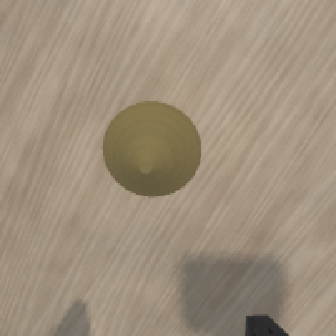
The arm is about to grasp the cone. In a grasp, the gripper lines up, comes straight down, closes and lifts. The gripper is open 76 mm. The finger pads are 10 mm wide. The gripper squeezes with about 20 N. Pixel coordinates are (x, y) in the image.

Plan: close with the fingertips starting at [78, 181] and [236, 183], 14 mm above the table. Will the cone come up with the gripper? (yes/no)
no
